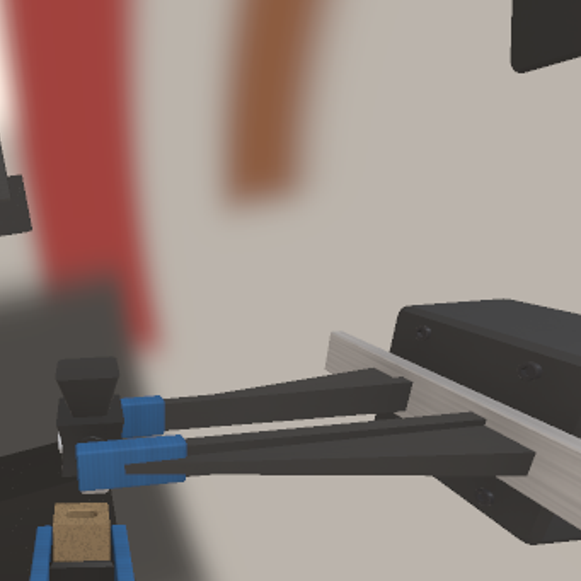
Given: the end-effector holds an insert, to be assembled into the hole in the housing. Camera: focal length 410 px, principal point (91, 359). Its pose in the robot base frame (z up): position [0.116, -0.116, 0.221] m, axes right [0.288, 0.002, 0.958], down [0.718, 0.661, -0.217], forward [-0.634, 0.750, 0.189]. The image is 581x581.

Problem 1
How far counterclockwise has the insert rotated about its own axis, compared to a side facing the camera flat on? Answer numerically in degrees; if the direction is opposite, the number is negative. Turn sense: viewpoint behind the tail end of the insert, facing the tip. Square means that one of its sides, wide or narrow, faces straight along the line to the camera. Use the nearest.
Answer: -1

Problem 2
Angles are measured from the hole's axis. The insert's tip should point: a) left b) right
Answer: a

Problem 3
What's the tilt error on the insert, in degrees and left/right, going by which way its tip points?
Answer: 3° right

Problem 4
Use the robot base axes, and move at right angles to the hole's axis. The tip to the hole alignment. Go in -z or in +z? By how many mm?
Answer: -z, 3.9 mm

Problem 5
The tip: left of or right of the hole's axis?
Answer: right

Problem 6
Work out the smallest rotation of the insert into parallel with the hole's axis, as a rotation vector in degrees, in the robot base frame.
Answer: [-4, 2, -6]

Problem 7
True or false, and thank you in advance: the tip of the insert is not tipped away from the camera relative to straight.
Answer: False

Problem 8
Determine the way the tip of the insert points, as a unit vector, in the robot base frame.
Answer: [0.46, 0.89, -0.08]

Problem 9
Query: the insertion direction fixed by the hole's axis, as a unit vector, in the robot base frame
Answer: [0.54, 0.82, -0.16]

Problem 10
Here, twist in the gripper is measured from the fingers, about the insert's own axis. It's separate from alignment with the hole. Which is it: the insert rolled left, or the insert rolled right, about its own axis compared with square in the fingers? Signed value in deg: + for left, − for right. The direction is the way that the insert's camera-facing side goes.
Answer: 3

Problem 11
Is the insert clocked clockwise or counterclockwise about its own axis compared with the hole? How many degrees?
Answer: clockwise, 1 deg
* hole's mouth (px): (81, 513)
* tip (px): (94, 490)
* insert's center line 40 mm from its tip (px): (87, 379)
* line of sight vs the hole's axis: 55 deg
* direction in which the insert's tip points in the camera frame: [0.05, 0.93, 0.36]
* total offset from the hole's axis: 4.9 mm
